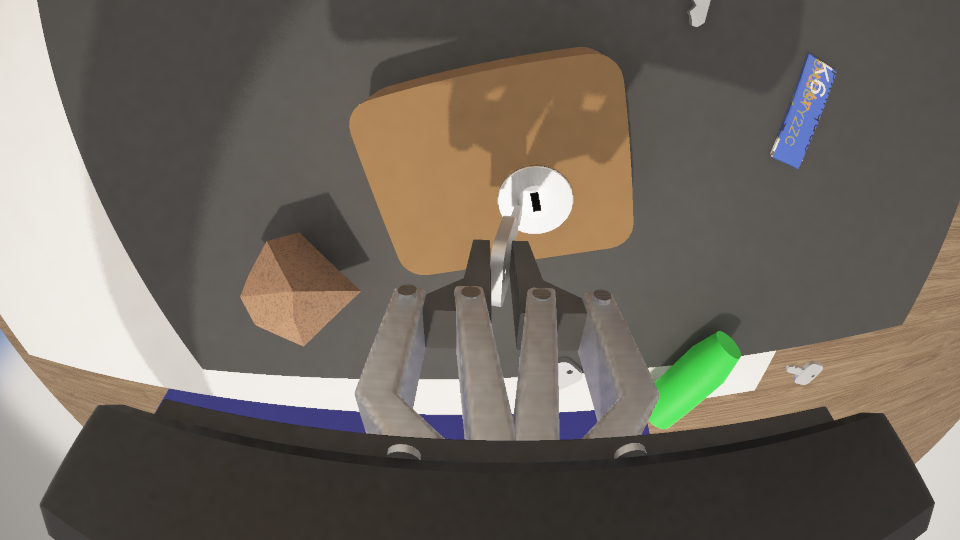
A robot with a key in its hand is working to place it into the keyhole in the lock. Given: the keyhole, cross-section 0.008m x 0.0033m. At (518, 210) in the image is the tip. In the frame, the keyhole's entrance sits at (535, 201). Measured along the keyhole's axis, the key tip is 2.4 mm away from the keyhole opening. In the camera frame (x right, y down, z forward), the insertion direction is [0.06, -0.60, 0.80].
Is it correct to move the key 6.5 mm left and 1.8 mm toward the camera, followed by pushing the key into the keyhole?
Not yet. That move goes the wrong way. Swing the key's back end 10° right, pivoting on its tip. Twist it 14° counterclockwise, as seen from its back end. Shift the key 6.5 mm right and 1.8 mm toward the camera. Then guide it straight in.
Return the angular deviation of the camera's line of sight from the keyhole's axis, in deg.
27°
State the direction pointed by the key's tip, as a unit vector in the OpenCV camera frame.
[0.23, -0.59, 0.77]
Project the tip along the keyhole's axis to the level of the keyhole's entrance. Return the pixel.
(518, 207)
